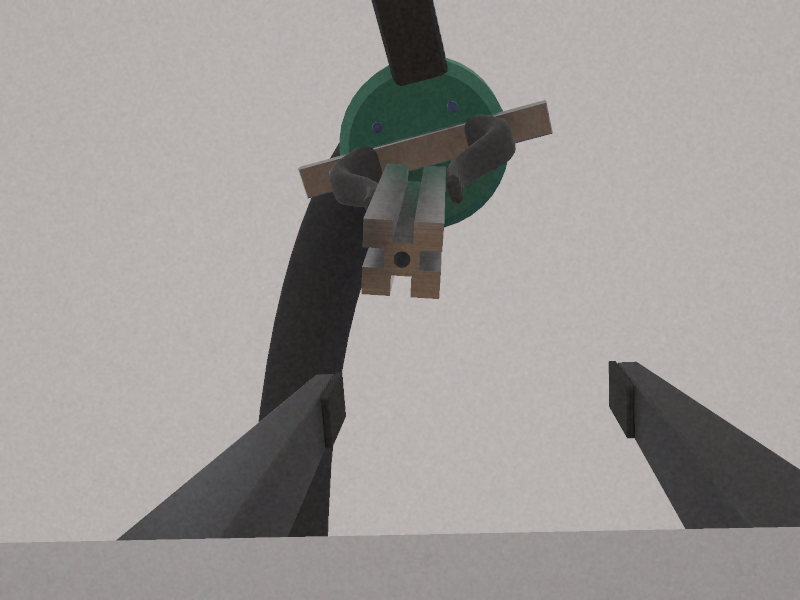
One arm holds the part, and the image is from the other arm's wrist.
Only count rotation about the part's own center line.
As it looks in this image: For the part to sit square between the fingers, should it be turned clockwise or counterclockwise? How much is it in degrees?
18 degrees counterclockwise
